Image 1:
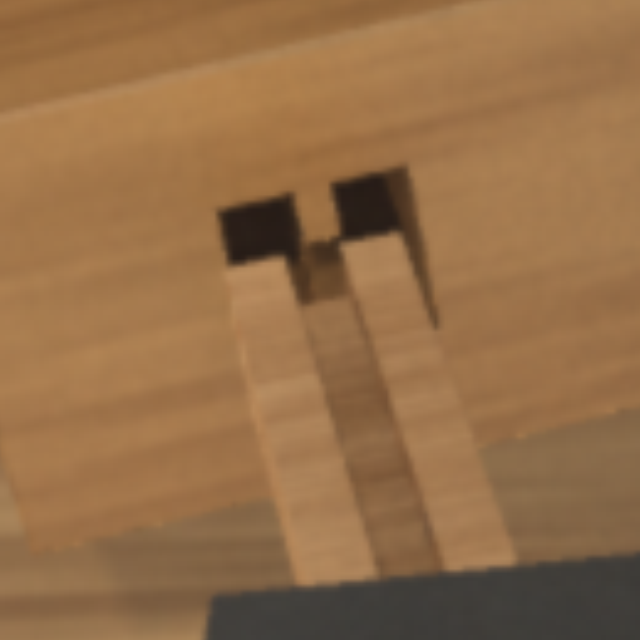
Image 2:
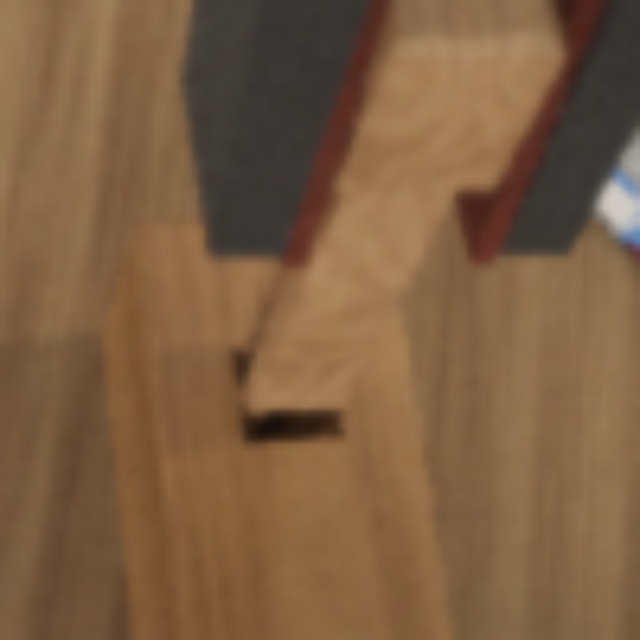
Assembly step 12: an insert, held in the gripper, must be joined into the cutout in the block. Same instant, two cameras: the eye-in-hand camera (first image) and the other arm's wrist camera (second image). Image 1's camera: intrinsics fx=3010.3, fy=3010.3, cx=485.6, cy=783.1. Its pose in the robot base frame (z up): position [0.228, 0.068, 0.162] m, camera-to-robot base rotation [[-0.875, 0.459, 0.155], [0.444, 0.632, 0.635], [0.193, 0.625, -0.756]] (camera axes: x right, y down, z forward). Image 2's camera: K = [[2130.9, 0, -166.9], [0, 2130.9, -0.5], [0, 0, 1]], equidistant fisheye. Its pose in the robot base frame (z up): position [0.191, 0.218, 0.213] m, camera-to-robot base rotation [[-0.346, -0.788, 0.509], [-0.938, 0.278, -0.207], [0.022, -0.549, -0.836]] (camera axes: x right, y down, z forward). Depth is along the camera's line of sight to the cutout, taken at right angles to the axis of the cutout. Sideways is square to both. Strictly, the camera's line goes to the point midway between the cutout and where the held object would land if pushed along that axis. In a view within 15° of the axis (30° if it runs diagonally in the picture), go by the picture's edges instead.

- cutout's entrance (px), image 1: [330, 273]
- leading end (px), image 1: [325, 326]
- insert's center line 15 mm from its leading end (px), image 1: [376, 495]
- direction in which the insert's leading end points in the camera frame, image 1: [-0.20, -0.64, 0.74]
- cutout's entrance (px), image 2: [288, 392]
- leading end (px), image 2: [289, 366]
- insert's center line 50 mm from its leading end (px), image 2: [410, 101]
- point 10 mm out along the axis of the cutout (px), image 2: [311, 349]
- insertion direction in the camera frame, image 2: [-0.02, 0.55, 0.84]
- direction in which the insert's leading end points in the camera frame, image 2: [0.01, 0.54, 0.84]
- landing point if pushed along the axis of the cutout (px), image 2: [281, 382]
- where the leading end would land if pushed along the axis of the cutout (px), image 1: [313, 287]
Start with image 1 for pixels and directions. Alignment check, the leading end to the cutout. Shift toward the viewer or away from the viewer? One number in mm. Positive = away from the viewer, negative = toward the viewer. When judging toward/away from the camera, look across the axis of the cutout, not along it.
-0.5
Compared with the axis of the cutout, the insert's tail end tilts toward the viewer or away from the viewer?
away
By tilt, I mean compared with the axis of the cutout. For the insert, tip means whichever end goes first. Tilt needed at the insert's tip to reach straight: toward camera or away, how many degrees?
Away, 2°
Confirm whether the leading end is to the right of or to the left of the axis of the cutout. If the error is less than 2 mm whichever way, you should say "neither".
neither
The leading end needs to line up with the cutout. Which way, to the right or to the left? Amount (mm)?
right, 1.1 mm
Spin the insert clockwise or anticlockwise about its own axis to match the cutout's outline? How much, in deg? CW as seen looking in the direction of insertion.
anticlockwise, 2°
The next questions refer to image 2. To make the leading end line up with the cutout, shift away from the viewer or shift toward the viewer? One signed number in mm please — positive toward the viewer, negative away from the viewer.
0.5
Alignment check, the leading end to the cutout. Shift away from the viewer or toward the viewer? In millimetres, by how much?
toward, 0.5 mm
